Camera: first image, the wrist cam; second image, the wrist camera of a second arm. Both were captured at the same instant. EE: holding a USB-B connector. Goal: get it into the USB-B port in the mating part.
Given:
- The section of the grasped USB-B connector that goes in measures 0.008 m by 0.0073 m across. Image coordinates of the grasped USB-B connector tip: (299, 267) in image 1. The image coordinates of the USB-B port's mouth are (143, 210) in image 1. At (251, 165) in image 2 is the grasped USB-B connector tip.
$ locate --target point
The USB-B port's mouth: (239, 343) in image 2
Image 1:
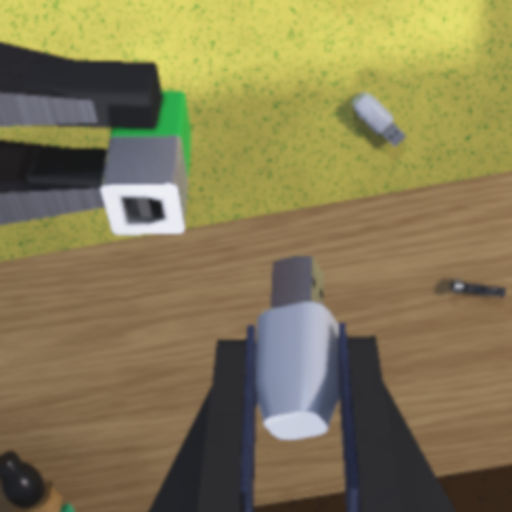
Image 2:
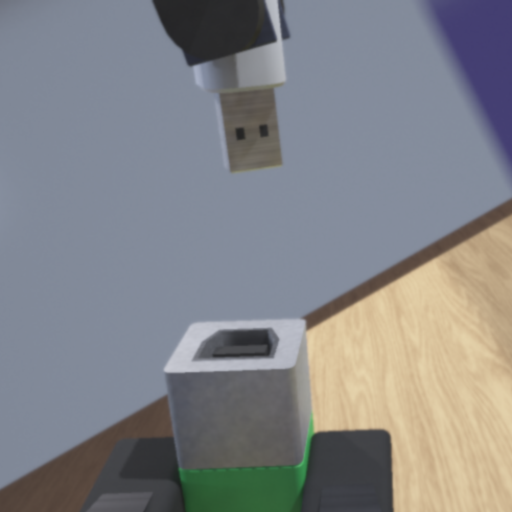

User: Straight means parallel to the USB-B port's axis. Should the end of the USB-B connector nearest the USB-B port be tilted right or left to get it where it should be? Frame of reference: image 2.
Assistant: left
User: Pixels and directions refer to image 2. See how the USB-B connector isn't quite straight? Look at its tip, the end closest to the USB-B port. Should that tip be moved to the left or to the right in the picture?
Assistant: Left
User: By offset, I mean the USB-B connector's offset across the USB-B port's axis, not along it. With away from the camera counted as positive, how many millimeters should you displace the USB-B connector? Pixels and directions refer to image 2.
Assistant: -30.2 mm
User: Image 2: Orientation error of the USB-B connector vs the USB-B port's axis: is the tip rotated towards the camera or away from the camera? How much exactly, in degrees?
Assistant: 2° away
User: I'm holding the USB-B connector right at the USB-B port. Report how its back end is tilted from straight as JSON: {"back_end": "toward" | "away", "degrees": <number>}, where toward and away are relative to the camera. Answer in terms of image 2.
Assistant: {"back_end": "toward", "degrees": 2}
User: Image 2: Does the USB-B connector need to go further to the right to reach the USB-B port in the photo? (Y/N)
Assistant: N
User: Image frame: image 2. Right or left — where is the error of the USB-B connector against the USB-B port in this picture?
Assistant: Right
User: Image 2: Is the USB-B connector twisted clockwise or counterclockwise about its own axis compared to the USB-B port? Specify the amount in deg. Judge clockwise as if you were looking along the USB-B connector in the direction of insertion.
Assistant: 22° counterclockwise
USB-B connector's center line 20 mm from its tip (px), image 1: (297, 361)
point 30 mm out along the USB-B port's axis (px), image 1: (127, 342)
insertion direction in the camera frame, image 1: [-0.04, -0.76, 0.64]
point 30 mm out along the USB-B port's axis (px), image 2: (211, 94)
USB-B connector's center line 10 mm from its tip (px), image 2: (242, 99)
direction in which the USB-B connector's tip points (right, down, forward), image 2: [0.05, 0.92, 0.38]
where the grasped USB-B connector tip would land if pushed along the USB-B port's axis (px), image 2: (261, 264)
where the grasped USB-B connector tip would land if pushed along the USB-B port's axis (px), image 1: (298, 200)
